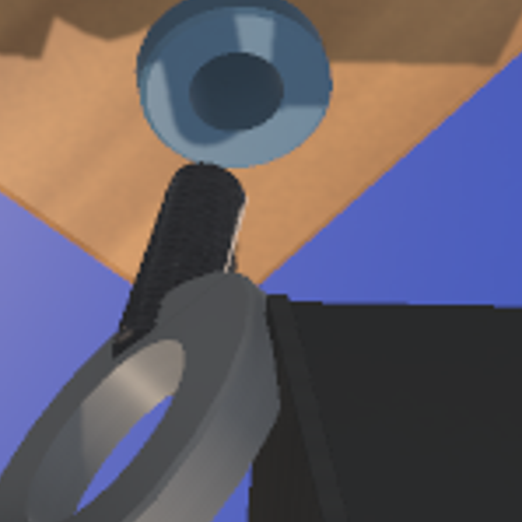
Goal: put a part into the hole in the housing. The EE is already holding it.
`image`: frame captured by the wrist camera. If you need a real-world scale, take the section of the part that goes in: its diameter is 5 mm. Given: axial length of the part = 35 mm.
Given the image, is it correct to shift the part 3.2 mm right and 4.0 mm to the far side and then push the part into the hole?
No. That move goes the wrong way. Swing the part's back end 17° right and 5° to the far side, pivoting on its tip. Move the part 3.2 mm right and 4.0 mm to the near side. Then slide it straight in.
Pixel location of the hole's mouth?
[236, 92]
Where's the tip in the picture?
[207, 193]
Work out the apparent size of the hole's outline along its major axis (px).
95 px
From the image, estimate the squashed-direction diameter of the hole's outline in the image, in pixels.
79 px
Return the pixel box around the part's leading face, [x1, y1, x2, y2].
[170, 160, 246, 225]
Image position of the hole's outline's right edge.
[283, 83]
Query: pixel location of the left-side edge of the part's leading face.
[170, 194]
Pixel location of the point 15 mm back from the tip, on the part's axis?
[160, 341]
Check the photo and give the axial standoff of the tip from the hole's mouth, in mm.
4.5 mm
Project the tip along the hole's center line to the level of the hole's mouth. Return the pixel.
[199, 152]
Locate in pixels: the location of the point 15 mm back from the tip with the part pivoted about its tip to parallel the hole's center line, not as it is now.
[241, 355]
